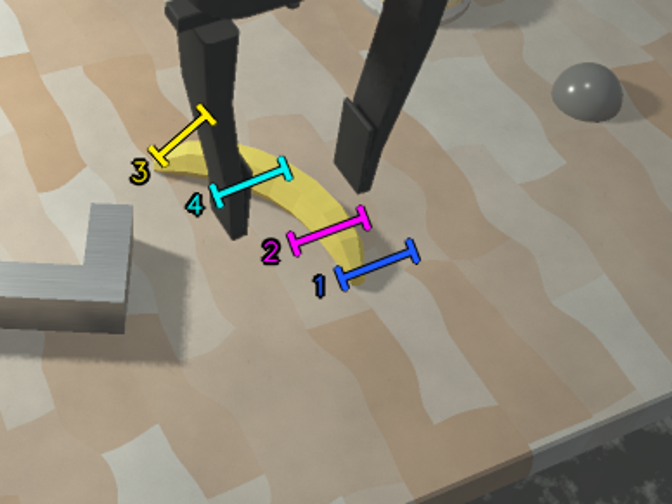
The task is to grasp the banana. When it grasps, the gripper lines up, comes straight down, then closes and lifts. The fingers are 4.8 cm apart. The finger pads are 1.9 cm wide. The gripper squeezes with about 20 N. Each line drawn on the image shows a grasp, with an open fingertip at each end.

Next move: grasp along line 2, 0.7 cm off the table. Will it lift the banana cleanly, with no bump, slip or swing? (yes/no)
yes
